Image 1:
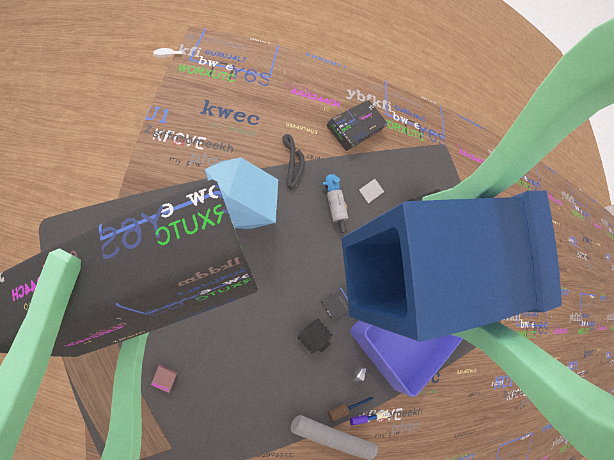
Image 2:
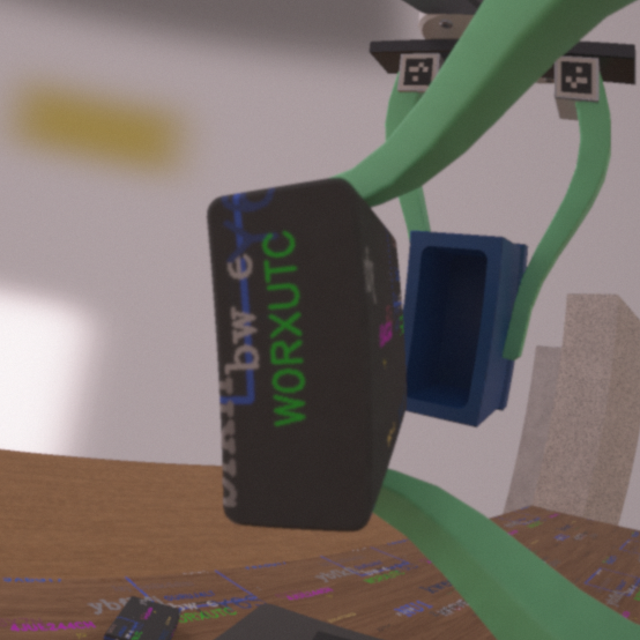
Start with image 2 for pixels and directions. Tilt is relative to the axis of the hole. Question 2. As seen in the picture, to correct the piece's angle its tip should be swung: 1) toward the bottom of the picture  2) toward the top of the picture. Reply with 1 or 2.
1
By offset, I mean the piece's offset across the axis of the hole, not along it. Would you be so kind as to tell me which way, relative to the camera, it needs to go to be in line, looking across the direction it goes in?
Toward the camera
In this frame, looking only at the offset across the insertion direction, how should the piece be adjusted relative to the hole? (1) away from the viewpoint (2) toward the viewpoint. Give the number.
2
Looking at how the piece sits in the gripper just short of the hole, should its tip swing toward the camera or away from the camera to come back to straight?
Its tip should swing 16° toward the camera.
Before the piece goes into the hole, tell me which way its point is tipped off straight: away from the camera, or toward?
Away
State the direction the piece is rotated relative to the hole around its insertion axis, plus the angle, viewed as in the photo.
counterclockwise, 12°
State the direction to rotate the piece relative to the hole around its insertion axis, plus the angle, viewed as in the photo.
clockwise, 12°
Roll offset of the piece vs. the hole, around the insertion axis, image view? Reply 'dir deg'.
ccw 12
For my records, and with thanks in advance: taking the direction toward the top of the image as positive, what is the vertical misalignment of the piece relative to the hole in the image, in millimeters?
+2.5 mm
